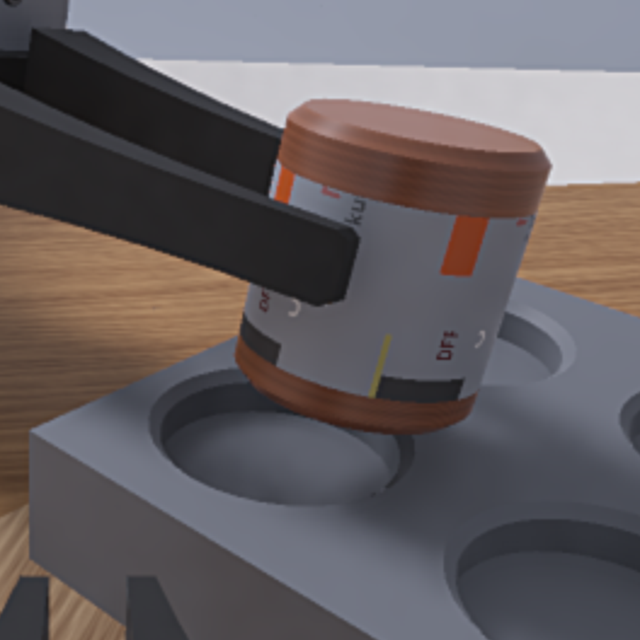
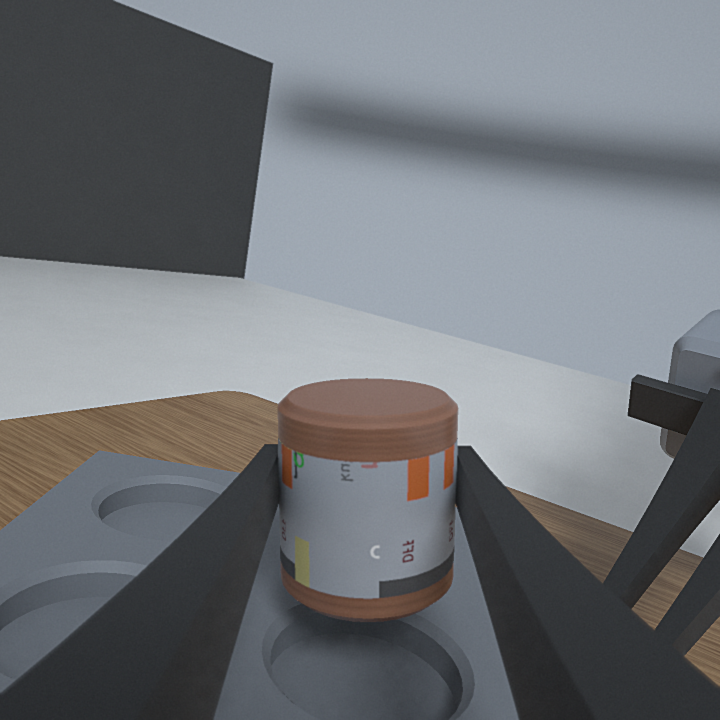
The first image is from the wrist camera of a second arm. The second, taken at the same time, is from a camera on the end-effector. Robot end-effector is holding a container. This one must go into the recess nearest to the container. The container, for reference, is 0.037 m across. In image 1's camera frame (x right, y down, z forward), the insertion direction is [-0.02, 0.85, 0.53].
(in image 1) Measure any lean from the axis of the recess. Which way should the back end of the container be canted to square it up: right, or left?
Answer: It should be canted left.
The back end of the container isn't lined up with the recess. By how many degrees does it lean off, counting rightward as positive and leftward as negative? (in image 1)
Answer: +5°
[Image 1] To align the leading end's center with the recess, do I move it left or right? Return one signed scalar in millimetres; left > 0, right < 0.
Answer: 10
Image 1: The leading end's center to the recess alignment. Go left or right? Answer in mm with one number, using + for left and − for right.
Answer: 10
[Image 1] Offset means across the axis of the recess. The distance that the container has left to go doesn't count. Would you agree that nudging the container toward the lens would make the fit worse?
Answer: Yes
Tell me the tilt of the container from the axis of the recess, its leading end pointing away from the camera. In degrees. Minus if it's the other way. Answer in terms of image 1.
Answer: -8
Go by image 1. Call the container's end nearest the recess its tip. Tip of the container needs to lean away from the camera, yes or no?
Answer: Yes
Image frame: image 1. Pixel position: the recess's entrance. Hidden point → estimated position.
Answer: [279, 429]
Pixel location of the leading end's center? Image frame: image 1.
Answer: [348, 387]
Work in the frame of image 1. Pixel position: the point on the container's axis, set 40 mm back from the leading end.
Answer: [418, 130]
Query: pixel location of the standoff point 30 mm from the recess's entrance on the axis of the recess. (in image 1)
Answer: [303, 262]
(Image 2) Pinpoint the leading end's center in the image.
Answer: [366, 578]
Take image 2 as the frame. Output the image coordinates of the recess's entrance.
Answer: [368, 656]
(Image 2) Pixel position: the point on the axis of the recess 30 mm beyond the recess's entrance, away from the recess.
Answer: [394, 520]
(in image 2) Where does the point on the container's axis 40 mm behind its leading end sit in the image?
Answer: [367, 399]
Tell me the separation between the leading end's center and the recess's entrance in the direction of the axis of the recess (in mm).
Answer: 11 mm
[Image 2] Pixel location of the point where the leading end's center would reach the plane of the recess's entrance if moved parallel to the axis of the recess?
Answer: [358, 626]
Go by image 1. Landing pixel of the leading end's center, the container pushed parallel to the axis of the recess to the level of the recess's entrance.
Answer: [337, 449]
